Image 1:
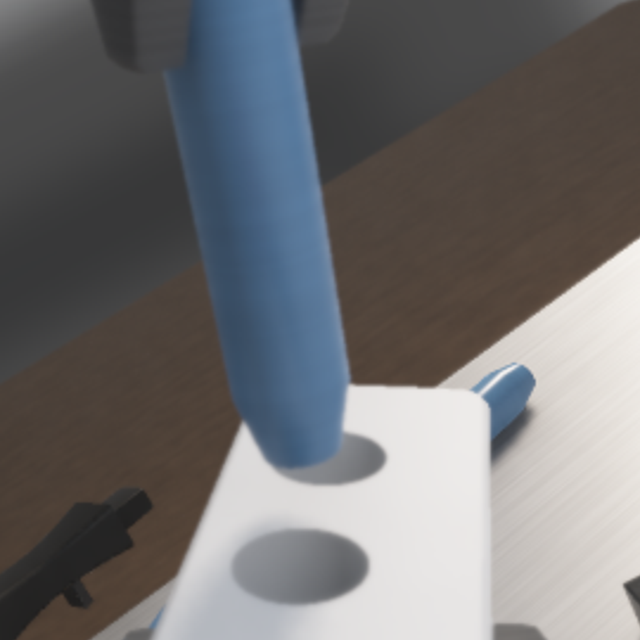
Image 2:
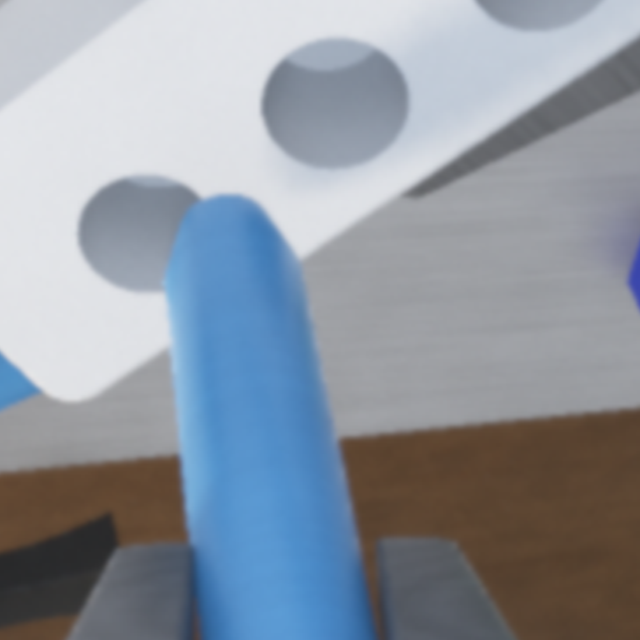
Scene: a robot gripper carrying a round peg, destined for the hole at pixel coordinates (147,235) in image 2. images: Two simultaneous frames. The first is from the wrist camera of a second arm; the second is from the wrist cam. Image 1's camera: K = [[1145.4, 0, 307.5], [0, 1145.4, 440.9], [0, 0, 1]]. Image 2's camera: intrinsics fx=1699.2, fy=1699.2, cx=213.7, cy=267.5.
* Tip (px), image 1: (301, 448)
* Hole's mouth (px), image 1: (327, 457)
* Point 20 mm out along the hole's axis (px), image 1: (326, 315)
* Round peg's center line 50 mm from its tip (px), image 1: (224, 24)
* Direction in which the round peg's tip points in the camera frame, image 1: [0.16, 0.88, 0.45]
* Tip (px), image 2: (226, 230)
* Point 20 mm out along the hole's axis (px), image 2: (137, 340)
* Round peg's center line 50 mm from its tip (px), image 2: (281, 591)
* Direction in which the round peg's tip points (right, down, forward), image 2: [-0.09, -0.62, 0.78]
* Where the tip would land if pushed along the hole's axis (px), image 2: (226, 200)
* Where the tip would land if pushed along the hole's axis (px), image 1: (303, 492)
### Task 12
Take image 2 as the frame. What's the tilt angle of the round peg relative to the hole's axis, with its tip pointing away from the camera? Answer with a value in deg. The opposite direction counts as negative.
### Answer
-4.9
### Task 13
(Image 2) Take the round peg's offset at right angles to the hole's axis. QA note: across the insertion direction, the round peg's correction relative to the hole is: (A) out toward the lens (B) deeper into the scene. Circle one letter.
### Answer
B
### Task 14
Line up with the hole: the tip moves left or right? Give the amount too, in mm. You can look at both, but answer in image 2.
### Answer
Left, 8 mm
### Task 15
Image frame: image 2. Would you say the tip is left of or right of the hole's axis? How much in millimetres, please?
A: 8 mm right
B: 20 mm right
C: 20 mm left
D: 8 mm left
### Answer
A
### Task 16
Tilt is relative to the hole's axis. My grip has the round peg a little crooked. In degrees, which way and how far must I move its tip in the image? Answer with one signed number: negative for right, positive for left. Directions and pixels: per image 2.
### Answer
-6.2°
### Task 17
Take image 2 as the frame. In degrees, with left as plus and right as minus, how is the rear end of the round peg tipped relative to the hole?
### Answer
-6.2°
